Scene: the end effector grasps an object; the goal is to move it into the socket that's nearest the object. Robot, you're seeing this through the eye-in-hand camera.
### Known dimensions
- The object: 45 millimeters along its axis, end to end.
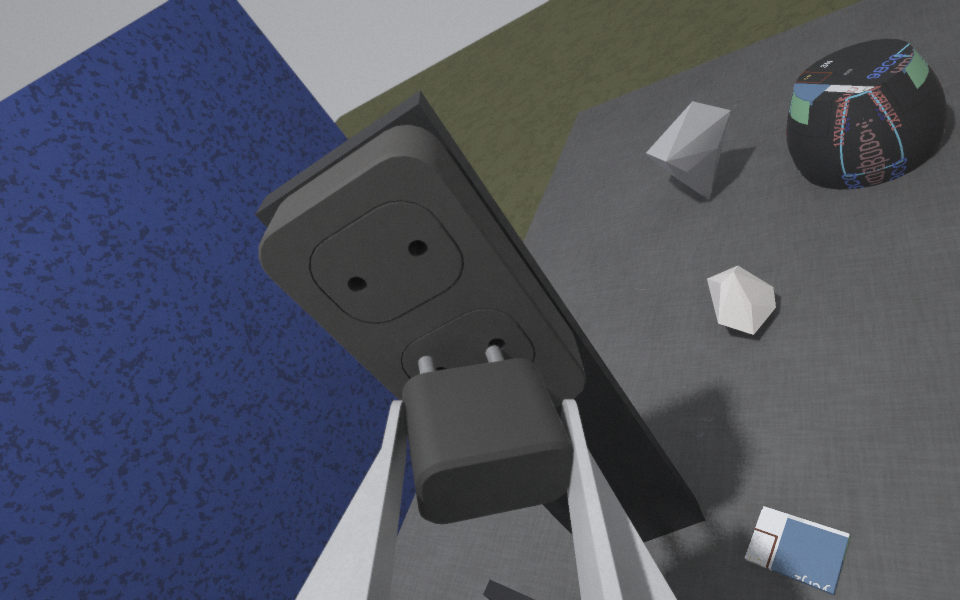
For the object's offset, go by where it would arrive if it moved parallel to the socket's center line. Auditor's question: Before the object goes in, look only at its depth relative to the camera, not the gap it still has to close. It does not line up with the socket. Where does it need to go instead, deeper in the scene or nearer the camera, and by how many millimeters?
Deeper in the scene, 3 mm

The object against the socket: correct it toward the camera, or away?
away

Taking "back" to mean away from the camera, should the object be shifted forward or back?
back

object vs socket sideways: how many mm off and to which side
2 mm, left

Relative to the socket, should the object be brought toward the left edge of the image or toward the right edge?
It should be brought toward the right edge.

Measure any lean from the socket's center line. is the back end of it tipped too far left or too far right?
right

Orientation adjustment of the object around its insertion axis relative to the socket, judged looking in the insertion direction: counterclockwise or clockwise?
counterclockwise
